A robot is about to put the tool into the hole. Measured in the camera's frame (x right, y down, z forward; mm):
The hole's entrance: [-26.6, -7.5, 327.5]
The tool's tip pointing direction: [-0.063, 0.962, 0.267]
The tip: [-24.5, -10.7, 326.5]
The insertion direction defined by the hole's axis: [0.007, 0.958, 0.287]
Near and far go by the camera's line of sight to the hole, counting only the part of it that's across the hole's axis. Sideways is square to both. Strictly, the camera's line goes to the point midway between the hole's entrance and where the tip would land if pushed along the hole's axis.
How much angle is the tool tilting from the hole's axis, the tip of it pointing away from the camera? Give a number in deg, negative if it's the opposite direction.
-1

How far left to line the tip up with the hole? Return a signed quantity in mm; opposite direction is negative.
2.1

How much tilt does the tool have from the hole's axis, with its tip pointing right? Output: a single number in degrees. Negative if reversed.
-4
